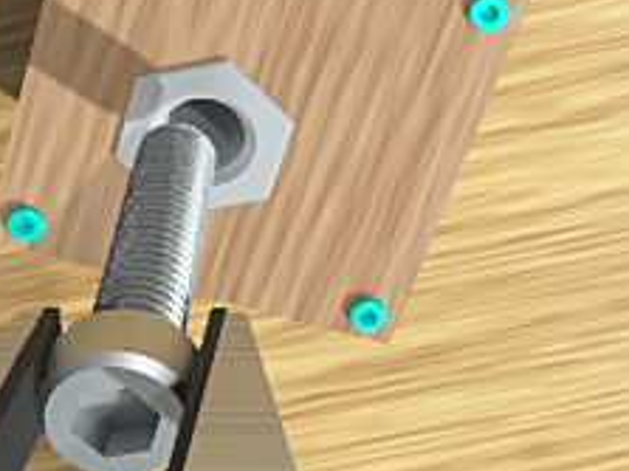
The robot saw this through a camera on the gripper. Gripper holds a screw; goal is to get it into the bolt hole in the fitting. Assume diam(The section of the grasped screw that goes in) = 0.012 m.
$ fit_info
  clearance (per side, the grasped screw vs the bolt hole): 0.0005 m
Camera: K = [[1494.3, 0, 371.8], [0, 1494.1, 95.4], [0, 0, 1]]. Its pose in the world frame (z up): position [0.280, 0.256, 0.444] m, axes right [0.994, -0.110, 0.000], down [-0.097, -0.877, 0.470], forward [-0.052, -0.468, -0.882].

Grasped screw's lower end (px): (176, 155)
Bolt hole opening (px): (202, 140)
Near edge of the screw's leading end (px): (183, 122)
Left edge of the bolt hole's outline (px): (161, 131)
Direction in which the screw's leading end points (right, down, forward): [0.00, -0.47, 0.88]
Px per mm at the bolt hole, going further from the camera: 5.6
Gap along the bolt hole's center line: 9.0 mm
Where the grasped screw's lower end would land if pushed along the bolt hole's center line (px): (183, 126)
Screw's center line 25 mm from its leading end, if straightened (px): (155, 249)

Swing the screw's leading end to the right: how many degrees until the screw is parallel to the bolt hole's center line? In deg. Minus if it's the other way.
0

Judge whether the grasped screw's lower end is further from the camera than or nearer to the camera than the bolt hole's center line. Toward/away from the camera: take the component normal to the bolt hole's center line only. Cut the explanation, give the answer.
Nearer

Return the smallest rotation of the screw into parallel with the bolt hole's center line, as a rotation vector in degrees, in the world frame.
[0, 0, 0]

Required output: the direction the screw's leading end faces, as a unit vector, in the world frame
[0.00, 0.00, -1.00]

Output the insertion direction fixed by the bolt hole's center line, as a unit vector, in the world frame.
[0.00, 0.00, -1.00]

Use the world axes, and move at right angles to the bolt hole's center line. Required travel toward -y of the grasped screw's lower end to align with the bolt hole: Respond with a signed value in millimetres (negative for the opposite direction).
+2.8

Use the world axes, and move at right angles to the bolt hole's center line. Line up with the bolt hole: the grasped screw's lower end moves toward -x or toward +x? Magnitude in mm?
+x, 2.5 mm
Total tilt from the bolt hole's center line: 0 deg
